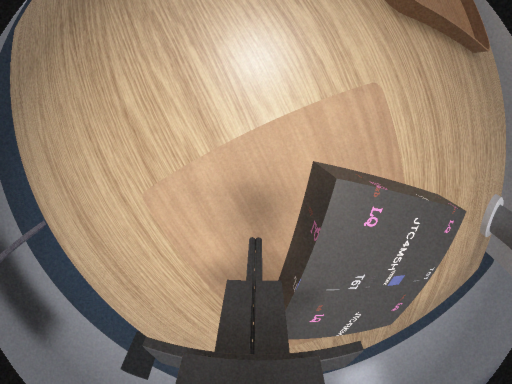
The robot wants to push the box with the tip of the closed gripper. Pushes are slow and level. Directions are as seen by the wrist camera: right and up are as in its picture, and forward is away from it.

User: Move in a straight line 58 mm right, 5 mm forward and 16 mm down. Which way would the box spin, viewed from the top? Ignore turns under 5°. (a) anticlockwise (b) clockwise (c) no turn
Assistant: c

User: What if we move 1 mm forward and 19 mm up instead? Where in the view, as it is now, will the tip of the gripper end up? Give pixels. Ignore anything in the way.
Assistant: (255, 220)
